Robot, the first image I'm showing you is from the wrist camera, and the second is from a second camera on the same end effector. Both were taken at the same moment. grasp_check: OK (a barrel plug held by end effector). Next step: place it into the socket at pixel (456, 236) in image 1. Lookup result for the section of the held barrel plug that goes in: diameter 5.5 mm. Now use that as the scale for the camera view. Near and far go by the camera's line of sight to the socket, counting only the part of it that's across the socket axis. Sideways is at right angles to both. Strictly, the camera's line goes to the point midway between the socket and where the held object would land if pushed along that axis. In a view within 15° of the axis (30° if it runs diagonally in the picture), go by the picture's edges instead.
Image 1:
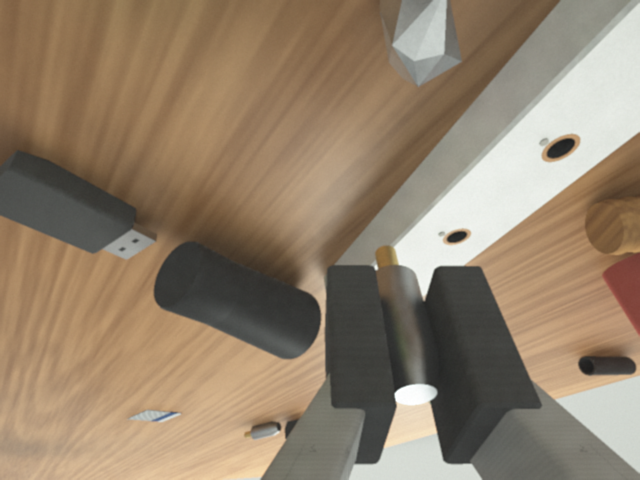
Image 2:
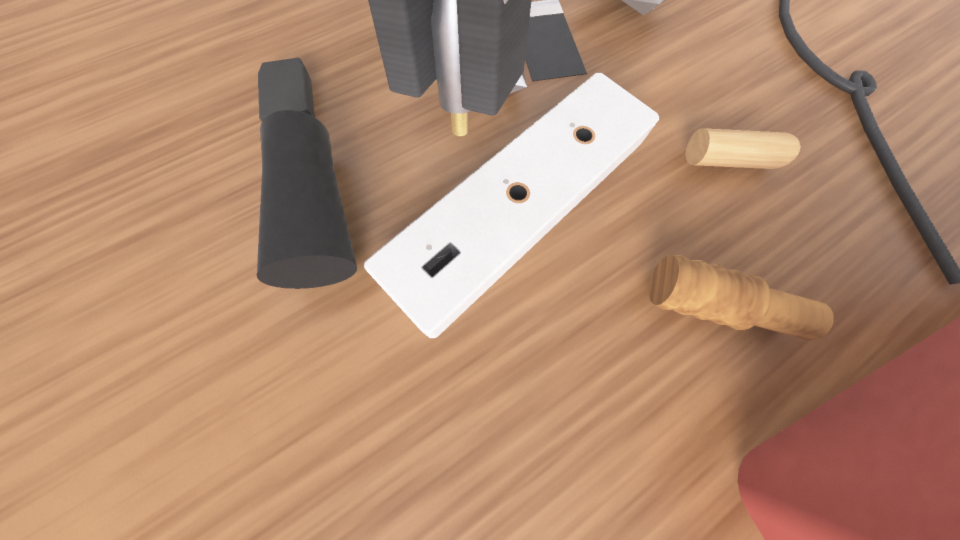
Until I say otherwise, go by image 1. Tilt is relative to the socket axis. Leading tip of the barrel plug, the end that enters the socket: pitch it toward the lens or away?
Toward the lens
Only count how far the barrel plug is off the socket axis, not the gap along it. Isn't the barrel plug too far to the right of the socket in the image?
No
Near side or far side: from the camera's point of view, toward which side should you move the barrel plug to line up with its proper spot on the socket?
Far side
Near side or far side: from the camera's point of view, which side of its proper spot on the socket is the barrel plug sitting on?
Near side
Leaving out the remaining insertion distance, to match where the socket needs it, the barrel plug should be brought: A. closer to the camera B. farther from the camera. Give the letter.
B
